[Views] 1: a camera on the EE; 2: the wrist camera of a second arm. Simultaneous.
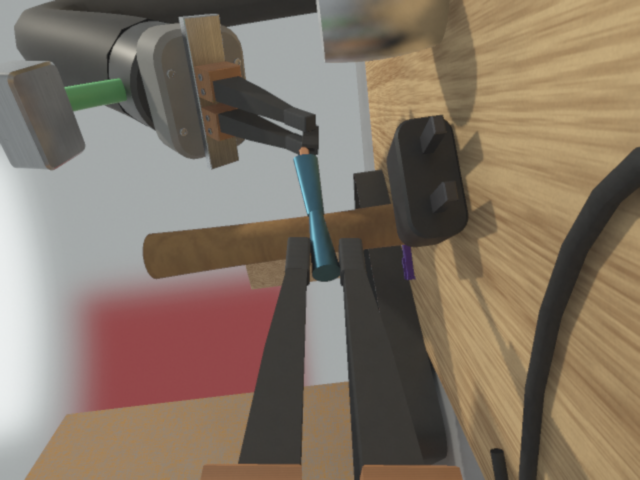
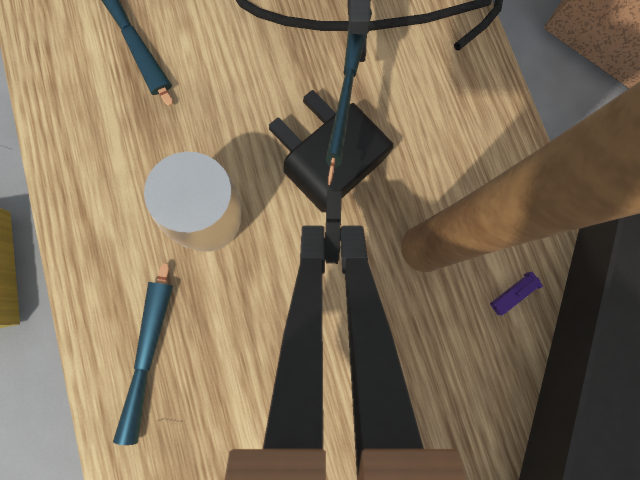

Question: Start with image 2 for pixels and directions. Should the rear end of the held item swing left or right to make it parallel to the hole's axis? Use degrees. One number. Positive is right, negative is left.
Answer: -7

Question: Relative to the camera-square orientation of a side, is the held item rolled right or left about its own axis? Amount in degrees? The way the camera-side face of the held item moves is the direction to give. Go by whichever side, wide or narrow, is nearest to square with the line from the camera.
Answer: Can't tell exactly from this view: probably between 33° left and 8° right. A closer look or another angle would help.

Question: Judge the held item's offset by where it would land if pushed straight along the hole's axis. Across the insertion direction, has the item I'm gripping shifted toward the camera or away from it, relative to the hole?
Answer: It has shifted toward the camera.

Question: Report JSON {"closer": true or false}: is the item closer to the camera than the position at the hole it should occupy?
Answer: {"closer": true}

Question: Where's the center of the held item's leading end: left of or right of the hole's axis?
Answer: left

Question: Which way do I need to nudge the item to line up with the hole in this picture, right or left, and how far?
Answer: Right, 1.9 mm

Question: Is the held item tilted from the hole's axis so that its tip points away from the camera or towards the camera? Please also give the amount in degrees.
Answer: towards, 7°

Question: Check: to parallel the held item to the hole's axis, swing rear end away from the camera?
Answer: no
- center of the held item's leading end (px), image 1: x=303, y=148
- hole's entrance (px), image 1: x=310, y=149
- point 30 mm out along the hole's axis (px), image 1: x=308, y=182
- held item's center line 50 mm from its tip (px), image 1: x=317, y=224
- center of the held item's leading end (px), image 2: x=329, y=183
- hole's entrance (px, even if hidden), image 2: x=334, y=193
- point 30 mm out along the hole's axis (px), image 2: x=337, y=111
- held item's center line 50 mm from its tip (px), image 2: x=352, y=61
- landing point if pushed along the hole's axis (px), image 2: x=328, y=190
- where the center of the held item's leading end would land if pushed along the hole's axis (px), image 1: x=303, y=145

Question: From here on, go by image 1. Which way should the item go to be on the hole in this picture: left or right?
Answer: right

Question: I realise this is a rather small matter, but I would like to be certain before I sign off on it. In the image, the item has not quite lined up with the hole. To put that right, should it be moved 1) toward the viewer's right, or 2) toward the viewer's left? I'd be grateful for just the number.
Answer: 1
